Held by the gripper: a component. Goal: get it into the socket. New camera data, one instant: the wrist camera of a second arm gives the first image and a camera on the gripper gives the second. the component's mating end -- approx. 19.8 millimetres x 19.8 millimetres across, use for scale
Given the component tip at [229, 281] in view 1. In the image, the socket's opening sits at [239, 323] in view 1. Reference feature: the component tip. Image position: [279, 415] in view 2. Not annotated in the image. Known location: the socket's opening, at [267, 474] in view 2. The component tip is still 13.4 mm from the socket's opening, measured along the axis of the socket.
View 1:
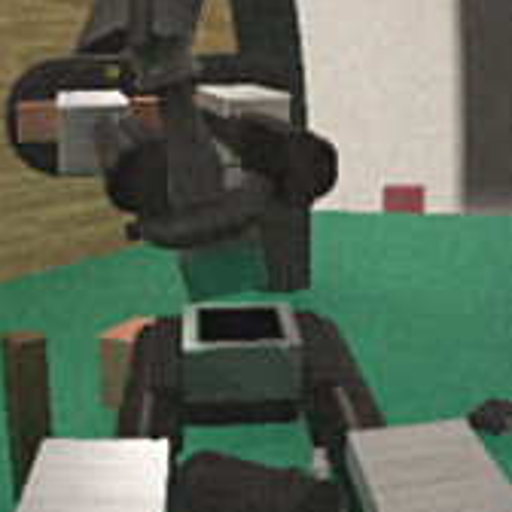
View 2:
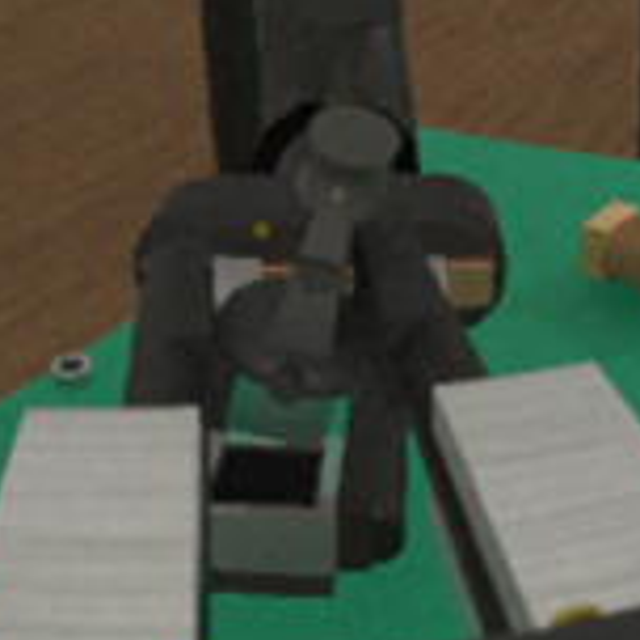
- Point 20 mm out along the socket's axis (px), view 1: [238, 253]
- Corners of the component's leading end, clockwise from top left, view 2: [244, 381], [328, 403], [317, 451], [226, 427]
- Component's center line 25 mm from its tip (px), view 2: [307, 316]
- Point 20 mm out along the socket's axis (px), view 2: [263, 397]
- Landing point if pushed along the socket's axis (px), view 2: [281, 465]
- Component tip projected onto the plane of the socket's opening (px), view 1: [230, 328]
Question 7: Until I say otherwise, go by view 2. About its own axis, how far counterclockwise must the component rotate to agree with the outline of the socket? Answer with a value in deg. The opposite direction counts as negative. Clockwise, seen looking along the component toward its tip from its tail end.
2
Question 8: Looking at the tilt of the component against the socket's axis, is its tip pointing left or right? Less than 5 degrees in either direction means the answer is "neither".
Left
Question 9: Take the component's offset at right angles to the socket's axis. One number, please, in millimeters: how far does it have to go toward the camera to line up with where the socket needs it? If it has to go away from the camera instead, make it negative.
+2.9 mm
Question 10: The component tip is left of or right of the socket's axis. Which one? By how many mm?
3.1 mm right
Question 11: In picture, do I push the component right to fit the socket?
No
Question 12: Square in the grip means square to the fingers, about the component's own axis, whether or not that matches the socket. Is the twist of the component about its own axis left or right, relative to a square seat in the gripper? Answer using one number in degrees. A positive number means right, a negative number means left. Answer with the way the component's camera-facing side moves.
-13
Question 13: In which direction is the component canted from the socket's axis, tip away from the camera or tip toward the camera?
Away
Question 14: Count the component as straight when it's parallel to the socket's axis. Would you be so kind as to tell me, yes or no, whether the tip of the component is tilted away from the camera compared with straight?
Yes
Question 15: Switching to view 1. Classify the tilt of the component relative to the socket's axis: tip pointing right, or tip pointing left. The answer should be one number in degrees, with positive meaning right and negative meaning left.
15
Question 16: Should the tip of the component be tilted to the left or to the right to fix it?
The tip should be tilted to the left.
